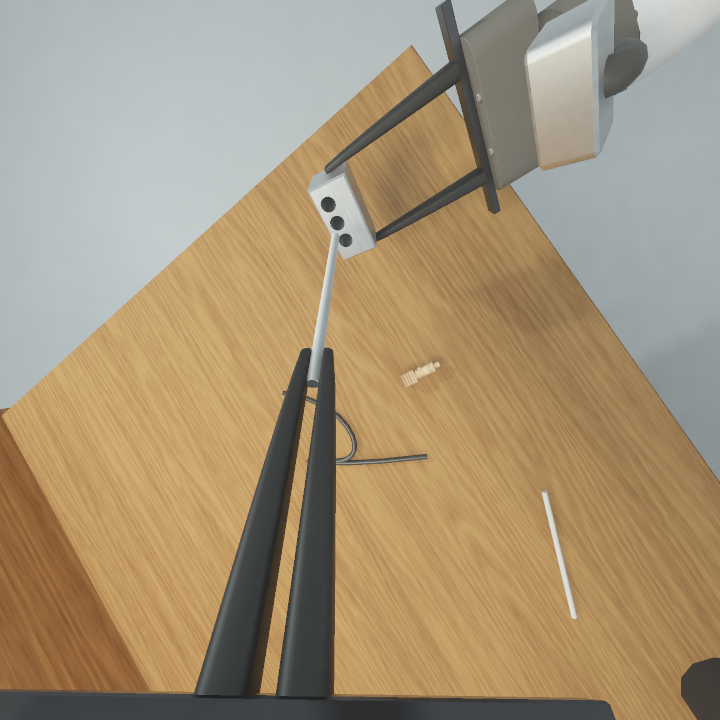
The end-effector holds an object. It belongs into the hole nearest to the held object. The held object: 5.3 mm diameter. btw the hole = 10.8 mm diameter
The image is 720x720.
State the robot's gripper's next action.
It's lined up and straight, so push it straight in.
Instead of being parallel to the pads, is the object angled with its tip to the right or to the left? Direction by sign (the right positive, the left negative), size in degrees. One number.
0
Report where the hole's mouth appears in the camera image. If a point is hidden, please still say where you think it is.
[337, 223]
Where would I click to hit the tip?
[335, 236]
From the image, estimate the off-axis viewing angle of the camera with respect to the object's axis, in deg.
24°
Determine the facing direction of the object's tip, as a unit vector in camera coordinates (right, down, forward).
[0.01, -0.71, 0.70]
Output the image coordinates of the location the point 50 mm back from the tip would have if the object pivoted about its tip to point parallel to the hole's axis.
[330, 274]
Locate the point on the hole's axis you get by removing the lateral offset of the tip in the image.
[335, 237]
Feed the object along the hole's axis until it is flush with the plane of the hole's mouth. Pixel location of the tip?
[337, 222]
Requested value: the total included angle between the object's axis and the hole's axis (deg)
0°
